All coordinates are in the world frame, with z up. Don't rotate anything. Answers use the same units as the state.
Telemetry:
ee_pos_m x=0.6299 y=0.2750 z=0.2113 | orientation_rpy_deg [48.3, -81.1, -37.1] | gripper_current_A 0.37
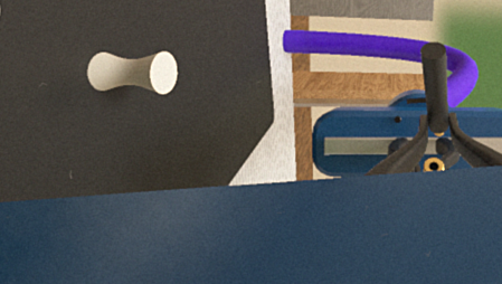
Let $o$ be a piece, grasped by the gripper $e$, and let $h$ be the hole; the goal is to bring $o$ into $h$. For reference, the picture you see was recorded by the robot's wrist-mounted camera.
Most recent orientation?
[48.3, -81.1, -37.1]
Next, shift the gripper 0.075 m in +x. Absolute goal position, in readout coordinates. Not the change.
x=0.7049 y=0.2750 z=0.2113
